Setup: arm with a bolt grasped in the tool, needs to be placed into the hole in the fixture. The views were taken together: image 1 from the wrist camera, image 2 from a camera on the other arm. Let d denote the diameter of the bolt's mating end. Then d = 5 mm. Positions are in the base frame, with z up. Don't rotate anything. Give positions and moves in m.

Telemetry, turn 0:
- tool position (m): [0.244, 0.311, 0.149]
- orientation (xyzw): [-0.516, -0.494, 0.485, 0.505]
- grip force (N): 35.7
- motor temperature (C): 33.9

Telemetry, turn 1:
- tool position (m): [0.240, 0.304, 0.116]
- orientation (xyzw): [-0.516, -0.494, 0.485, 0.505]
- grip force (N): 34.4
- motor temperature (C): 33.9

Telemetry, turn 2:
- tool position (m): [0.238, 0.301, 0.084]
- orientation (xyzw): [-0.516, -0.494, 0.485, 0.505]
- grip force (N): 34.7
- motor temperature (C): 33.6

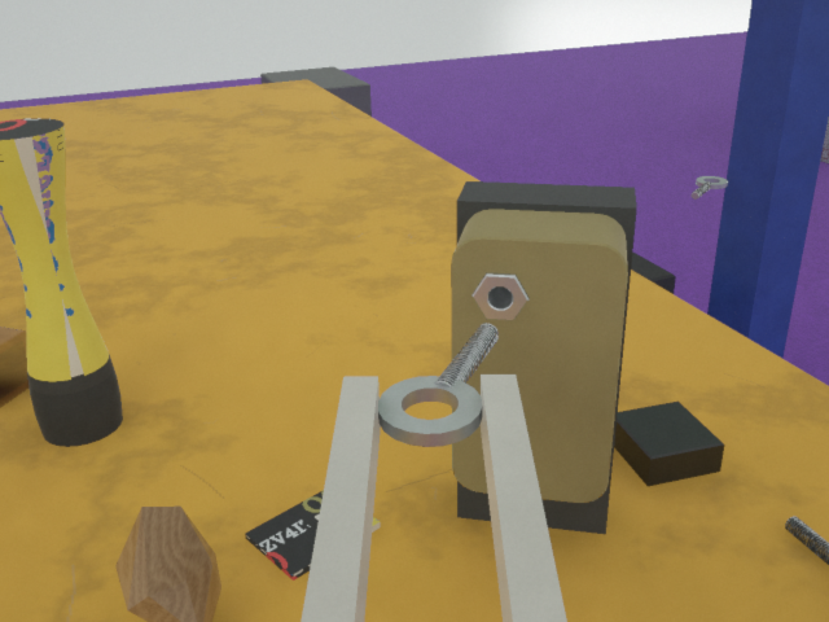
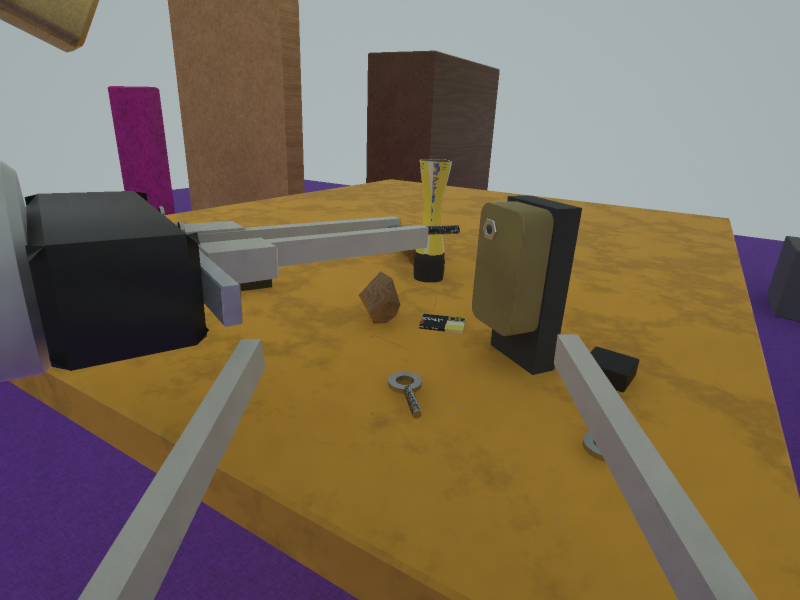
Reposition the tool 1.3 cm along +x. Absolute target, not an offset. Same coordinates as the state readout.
[0.251, 0.301, 0.084]

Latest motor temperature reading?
33.6 C
